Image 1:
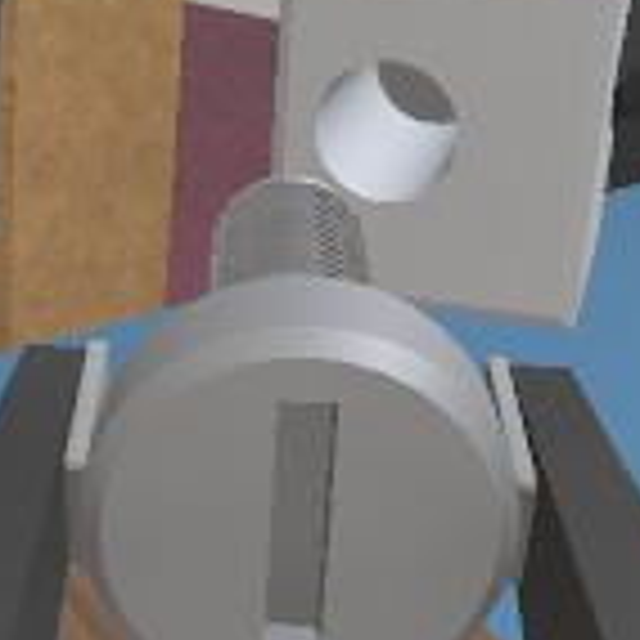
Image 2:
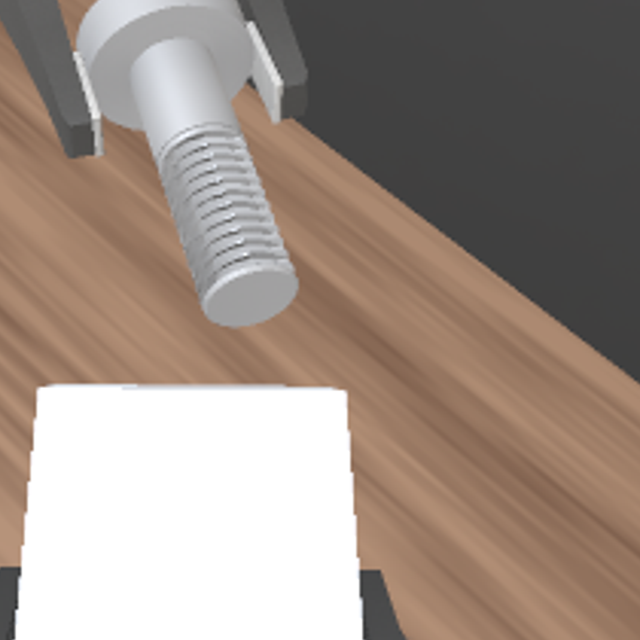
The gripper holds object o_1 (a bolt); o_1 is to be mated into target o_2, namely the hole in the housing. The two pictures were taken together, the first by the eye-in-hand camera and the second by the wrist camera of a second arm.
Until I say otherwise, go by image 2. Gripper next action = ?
Swing the bolt's back end 15 deg to the right and 2 deg away from the viewer, pivoting on its tip. Shift the bolt 4 mm to the left and 4 mm toward the viewer. Then guide it straight in.
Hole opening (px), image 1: (385, 132)
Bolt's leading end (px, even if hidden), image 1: (287, 246)
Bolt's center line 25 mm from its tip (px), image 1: (290, 337)
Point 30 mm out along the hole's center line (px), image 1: (327, 210)
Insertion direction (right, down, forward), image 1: [0.30, -0.43, 0.85]
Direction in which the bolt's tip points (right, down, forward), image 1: [0.04, -0.43, 0.90]
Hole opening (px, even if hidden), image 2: (228, 457)
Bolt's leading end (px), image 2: (251, 299)
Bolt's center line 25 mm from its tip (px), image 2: (209, 179)
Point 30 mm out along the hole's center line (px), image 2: (227, 284)
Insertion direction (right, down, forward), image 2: [0.00, 0.78, -0.63]
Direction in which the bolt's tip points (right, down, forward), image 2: [0.26, 0.77, -0.58]
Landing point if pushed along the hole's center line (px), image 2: (255, 473)
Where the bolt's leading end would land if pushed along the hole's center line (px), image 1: (351, 163)
